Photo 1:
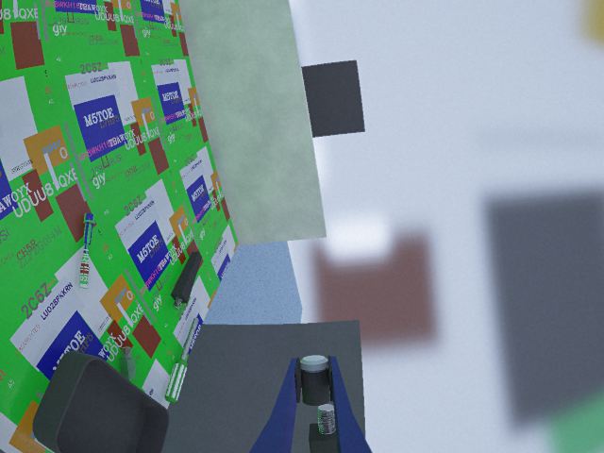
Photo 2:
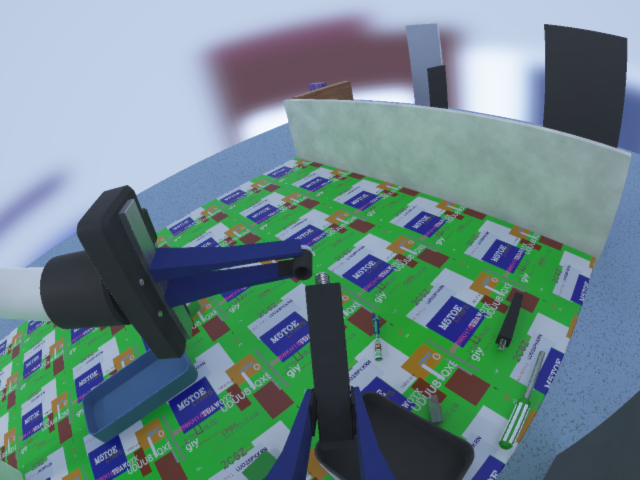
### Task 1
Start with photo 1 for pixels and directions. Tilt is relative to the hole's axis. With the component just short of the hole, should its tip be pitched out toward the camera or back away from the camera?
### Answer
Back away from the camera
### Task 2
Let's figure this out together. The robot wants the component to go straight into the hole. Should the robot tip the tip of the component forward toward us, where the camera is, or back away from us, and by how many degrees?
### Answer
Back away from us, 2 degrees.
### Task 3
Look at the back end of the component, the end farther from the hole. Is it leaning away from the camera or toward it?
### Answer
Away
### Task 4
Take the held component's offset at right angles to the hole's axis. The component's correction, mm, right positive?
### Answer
-5 mm
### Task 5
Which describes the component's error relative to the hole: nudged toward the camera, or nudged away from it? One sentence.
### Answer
It's nudged away from the camera.
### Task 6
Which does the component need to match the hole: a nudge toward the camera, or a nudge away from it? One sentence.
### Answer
It needs a nudge toward the camera.
